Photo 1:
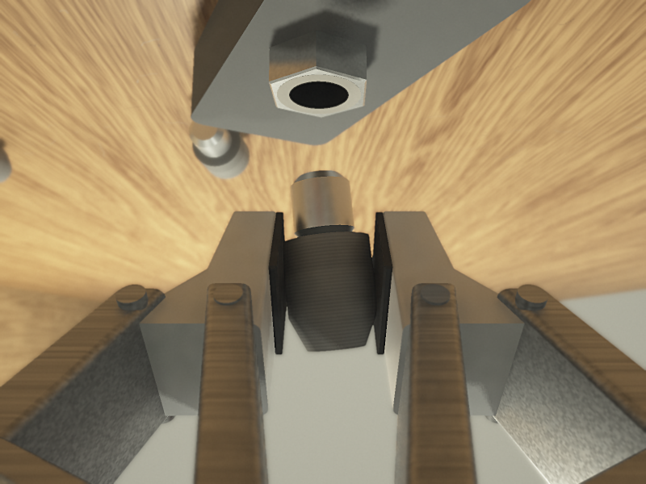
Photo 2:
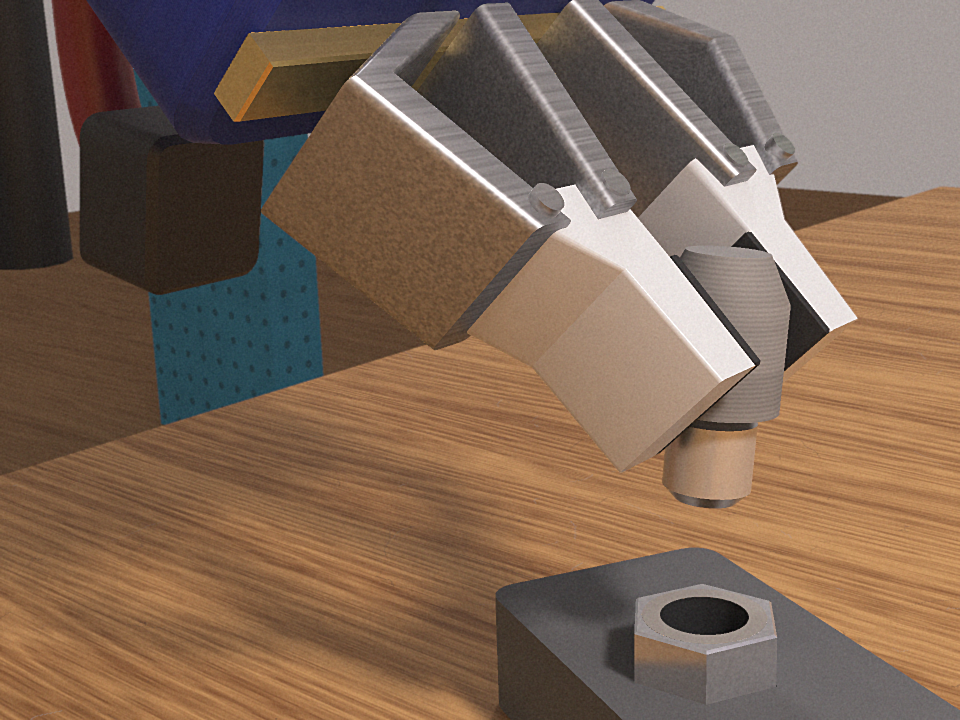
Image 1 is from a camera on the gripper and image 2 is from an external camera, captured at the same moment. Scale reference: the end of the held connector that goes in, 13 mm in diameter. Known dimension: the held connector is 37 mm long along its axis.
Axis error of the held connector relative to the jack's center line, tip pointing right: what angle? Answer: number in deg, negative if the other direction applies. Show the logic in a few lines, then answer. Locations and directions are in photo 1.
Tip at (318, 176)
30 mm back along its center line: (333, 315)
If it were straight, that would be at (318, 316)
The difference has a component of 14.6 px right
At about 4.85 px/mm, that's 14.6 / 4.85 = 3.0 mm
Its rear end leans asin(3.0 / 30) = 6° that way, so its tip points left
So: -6

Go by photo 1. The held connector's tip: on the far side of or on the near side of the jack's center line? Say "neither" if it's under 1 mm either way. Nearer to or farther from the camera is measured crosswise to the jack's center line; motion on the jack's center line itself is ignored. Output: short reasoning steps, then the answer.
Photo 1: tip at (318, 176), jack at (319, 95)
Photo 2: tip at (705, 498), jack at (704, 615)
Let g be the gap along the axis, d the offset away from photo 1's camera, and s the offset to the right in photo 1
s ≈ 0.0 mm
In photo 1 it looks 16.8 mm out along the axis: 0.9 g + 0.45 d = 16.8
In photo 2 it looks 0.0 mm across the axis (right is positive): 0.86 d + 0.52 s = 0.0
Solving: g = 18.7 mm, d = 0.0 mm
So: neither

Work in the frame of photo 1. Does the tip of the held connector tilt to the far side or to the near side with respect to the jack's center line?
near side

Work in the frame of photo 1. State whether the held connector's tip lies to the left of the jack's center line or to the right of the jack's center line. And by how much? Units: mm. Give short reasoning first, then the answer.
Tip at (318, 176), jack at (319, 95)
Gap along the axis ≈ 18.7 mm
Pushed straight in, it lands at (318, 95)
Its miss has a component of 0.0 px left
Scale that way ≈ 4.49 px/mm
Offset = 0.0 / 4.49 = 0.0 mm
So: 0.0 mm
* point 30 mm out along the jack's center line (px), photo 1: (318, 227)
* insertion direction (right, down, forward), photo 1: [0.00, -0.98, 0.18]
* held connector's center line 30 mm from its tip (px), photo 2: (724, 297)
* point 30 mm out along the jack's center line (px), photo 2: (705, 425)
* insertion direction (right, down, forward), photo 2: [0.03, 0.97, 0.26]
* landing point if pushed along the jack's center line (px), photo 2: (704, 615)
